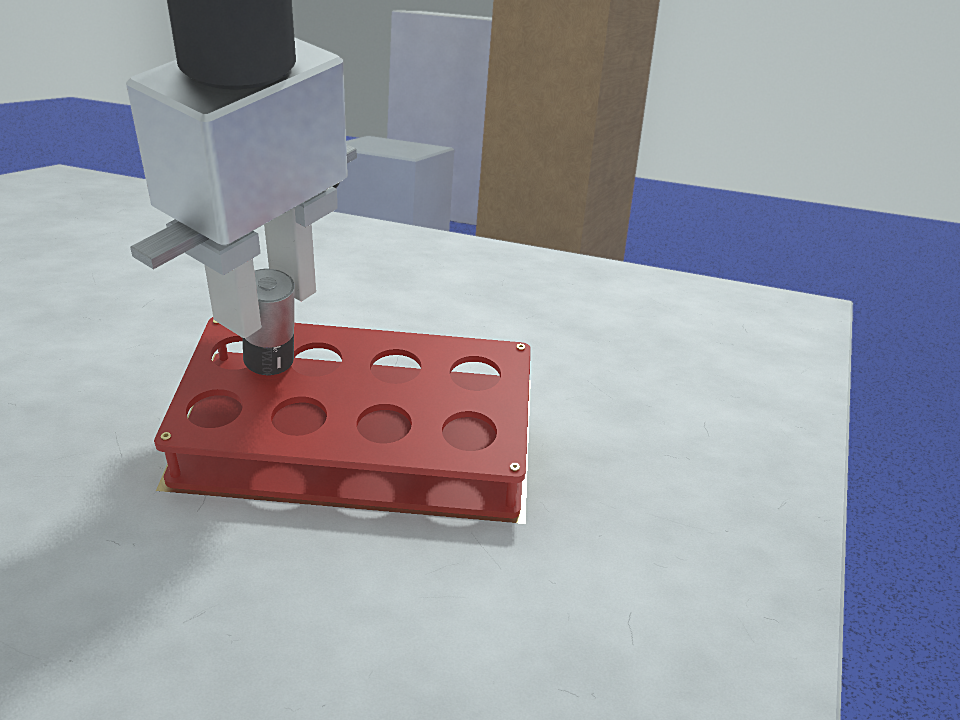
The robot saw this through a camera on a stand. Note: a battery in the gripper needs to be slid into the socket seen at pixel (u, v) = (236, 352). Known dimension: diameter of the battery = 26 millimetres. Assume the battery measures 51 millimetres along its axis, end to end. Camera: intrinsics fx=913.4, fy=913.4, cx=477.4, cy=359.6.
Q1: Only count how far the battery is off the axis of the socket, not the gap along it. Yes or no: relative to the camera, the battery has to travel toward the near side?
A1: No

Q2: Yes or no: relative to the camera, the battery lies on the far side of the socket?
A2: No

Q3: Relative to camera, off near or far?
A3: Near

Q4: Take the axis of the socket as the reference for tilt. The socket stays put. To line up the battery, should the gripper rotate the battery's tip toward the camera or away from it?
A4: Rotate the tip 3° toward the camera.

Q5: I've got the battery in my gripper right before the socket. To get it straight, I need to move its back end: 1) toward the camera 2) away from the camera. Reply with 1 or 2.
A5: 2

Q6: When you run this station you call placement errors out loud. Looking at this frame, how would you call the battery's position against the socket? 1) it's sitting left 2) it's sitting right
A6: 2

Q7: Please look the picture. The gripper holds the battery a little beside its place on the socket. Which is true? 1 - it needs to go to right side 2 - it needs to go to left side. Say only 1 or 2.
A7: 2

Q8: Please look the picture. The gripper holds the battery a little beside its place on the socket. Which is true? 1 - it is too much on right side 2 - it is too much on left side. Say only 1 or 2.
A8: 1

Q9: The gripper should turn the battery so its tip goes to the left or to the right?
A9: So the tip goes to the right.

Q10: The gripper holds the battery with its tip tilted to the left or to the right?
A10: The tip is tilted to the left.
